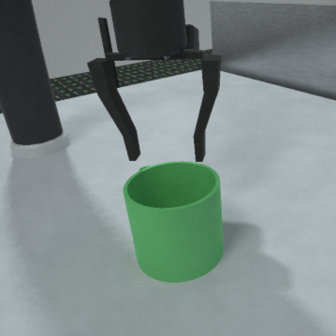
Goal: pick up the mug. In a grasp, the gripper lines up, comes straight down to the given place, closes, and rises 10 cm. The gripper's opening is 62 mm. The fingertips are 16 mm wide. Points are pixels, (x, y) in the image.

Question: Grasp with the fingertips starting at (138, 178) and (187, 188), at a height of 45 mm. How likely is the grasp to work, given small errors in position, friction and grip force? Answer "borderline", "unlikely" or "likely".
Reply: unlikely
